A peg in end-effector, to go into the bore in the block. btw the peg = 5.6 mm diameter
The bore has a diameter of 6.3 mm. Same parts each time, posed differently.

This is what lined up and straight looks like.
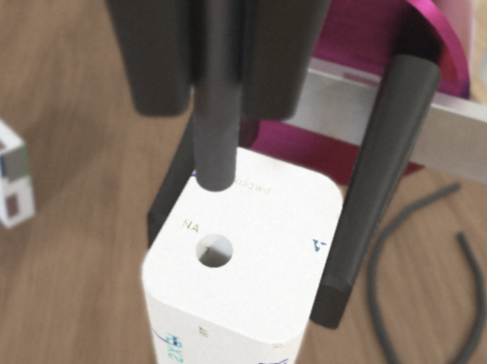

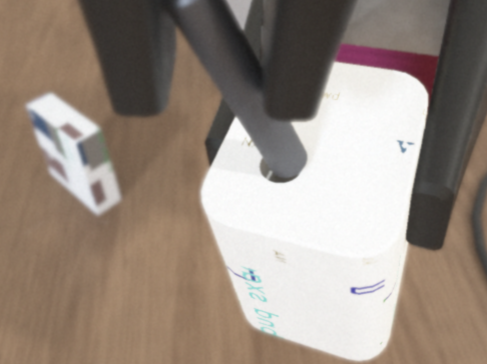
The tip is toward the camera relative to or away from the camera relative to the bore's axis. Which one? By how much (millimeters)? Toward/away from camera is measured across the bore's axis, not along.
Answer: 0 mm
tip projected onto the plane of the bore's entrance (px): (289, 164)
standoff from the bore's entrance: 1 mm

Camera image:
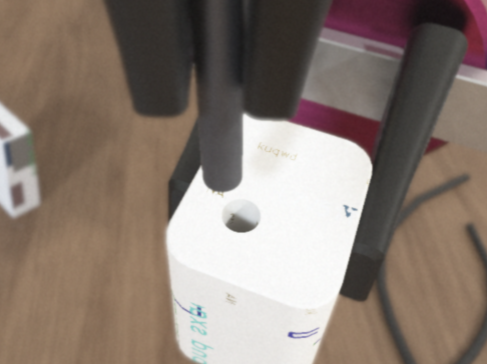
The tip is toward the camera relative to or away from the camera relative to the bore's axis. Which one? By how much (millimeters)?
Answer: toward, 2 mm
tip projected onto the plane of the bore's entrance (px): (221, 226)
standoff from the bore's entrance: 12 mm

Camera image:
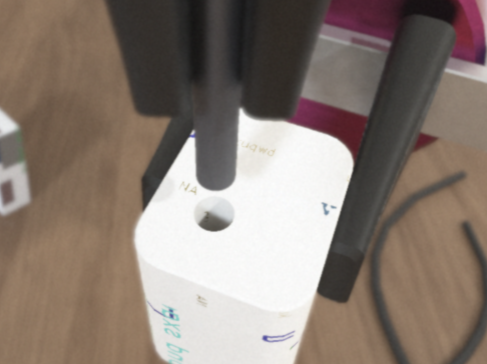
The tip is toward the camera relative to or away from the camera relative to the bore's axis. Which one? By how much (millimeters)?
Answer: 0 mm
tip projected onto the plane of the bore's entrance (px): (215, 212)
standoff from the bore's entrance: 9 mm

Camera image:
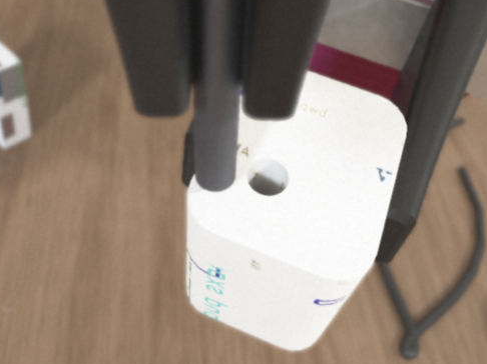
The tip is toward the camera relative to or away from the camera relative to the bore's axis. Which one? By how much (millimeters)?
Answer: toward, 3 mm
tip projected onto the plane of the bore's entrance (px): (214, 186)
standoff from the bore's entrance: 2 mm

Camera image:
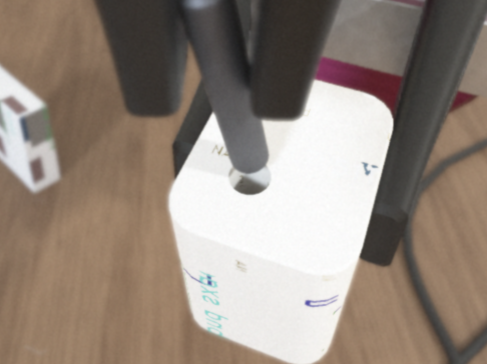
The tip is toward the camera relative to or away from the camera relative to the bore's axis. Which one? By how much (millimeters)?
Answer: away, 1 mm
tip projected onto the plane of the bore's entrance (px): (250, 168)
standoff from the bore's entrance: 3 mm

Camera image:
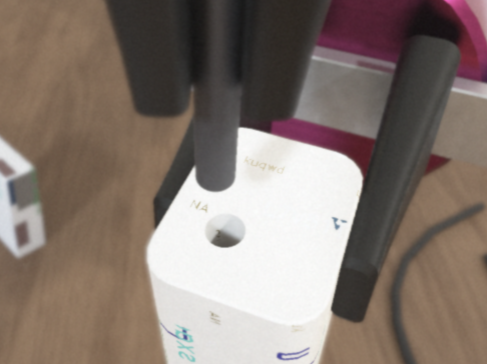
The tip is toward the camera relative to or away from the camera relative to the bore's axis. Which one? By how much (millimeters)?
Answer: away, 1 mm
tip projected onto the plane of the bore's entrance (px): (217, 227)
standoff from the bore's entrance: 11 mm
